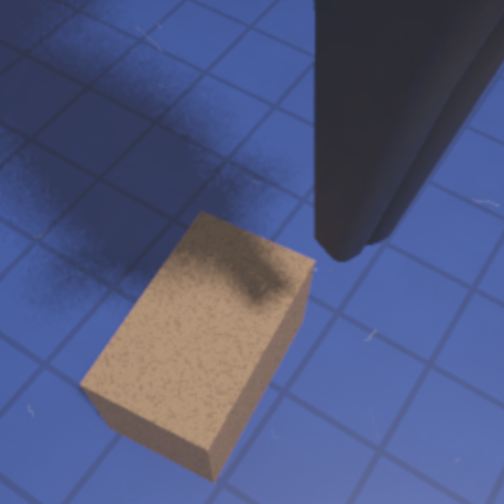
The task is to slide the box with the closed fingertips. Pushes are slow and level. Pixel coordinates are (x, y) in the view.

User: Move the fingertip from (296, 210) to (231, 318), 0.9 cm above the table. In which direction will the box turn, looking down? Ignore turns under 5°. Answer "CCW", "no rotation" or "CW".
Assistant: no rotation
